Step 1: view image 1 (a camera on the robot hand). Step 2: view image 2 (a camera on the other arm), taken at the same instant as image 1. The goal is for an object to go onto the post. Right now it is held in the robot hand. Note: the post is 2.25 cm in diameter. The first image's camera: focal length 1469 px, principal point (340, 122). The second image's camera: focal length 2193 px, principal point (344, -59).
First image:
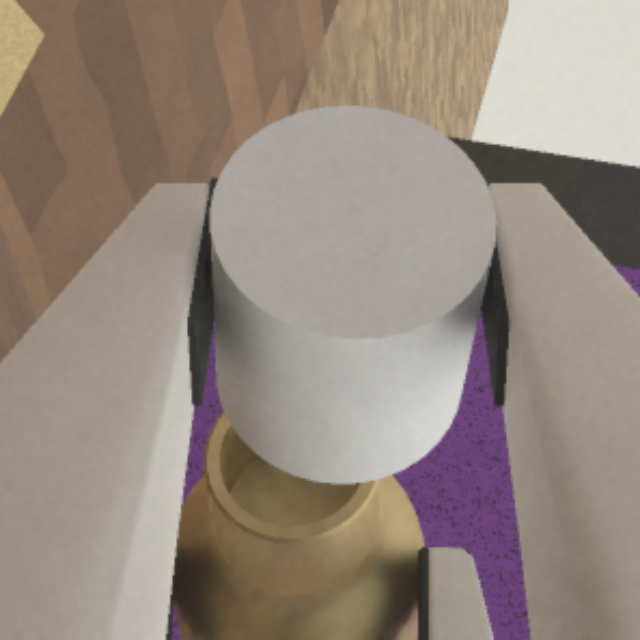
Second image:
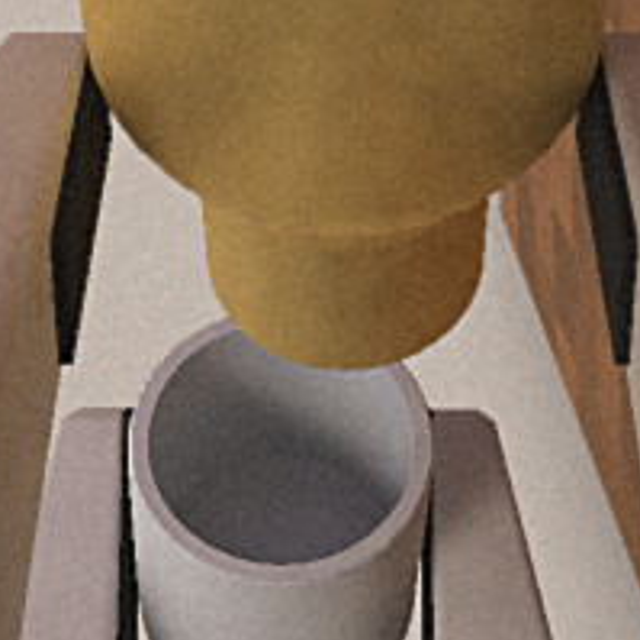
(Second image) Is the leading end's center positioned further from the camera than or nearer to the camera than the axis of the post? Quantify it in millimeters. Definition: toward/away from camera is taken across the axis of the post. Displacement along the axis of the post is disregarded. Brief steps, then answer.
The second image: leading end at (281, 439), post at (345, 251)
The first image: leading end at (339, 370), post at (292, 456)
Let g be the gap along the axis, d the offset away from the second image's camera, and s the offset to the right in the second image
s ≈ -5.9 mm
In the second image it looks 16.4 mm out along the axis: 0.56 g - 0.83 d - 0.02 s = 16.4
In the first image it looks 9.1 mm out along the axis: 0.44 g + 0.89 d + 0.1 s = 9.1
Solving: g = 26.1 mm, d = -2.0 mm
Answer: 2.0 mm nearer

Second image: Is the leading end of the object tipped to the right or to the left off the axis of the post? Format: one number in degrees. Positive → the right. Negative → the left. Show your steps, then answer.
Leading end at (281, 439)
20 mm back along its center line: (278, 542)
If it were straight, that would be at (286, 543)
The difference has a component of 8.3 px to the left
At about 10.41 px/mm, that's 8.3 / 10.41 = 0.8 mm
Its tail end leans asin(0.8 / 20) = 2° that way, so its leading end points to the right
Answer: 2

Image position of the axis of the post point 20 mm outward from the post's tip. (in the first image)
(289, 378)

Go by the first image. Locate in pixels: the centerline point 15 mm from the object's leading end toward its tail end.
(346, 297)

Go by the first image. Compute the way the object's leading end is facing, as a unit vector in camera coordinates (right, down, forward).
[-0.05, 0.64, 0.77]

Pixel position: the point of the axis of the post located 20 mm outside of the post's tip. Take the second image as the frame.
(346, 380)

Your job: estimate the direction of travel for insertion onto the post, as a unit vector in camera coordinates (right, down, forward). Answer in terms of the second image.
[0.00, -0.67, -0.75]

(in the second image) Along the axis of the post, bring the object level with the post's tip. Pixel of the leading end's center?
(273, 277)

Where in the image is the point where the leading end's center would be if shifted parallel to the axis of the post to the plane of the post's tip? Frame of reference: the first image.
(338, 475)
